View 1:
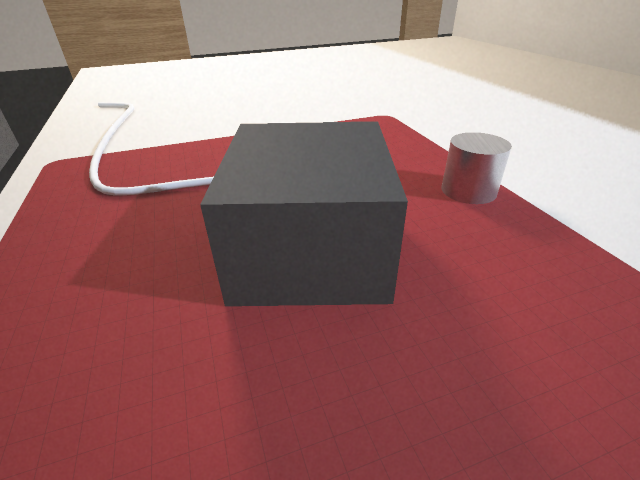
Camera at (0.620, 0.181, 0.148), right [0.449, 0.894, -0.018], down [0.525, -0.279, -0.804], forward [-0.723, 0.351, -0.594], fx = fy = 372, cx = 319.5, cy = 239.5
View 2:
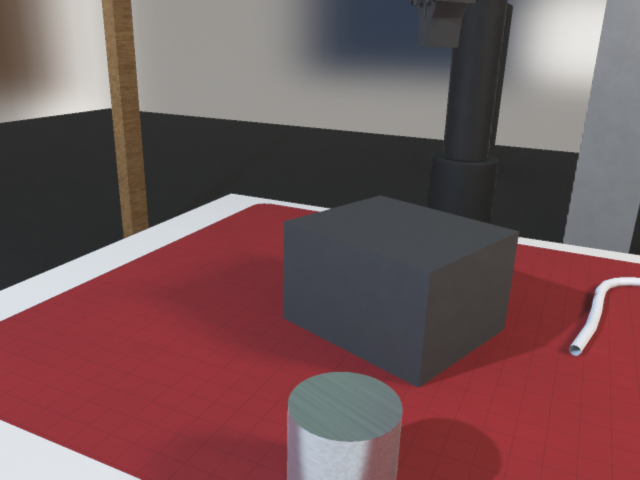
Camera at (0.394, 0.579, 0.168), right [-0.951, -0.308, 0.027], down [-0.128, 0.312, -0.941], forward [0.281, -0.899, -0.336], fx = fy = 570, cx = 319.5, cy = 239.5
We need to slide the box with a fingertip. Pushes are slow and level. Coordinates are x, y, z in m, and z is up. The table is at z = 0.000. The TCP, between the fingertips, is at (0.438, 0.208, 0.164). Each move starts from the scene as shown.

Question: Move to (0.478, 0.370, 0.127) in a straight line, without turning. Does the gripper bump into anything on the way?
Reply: No.

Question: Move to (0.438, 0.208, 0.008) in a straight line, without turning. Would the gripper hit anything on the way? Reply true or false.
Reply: true

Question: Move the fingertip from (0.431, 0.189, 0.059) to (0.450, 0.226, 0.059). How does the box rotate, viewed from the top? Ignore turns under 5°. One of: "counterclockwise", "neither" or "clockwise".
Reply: counterclockwise

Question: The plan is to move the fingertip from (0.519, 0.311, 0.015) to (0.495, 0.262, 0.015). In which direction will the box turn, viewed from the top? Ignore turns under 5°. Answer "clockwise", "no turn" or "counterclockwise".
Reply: clockwise

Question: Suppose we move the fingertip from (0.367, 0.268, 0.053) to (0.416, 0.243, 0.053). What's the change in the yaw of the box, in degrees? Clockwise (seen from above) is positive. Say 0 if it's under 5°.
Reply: -23

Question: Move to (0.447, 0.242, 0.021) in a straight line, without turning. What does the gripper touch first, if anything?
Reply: The box

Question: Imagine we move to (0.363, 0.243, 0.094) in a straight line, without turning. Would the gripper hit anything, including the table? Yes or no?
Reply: No
